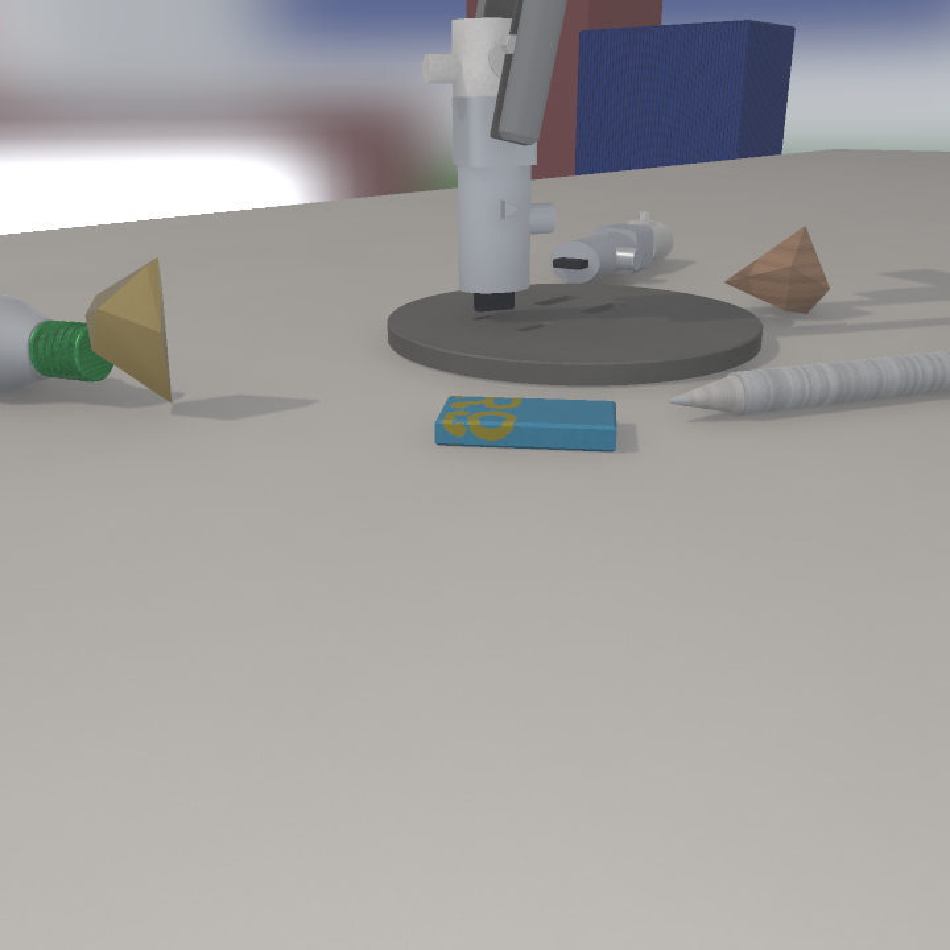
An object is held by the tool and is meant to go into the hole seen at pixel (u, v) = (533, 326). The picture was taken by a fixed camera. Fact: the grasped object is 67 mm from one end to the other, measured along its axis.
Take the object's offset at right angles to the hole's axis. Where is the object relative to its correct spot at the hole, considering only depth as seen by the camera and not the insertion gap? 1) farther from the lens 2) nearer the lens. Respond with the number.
1
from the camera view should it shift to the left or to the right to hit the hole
to the right
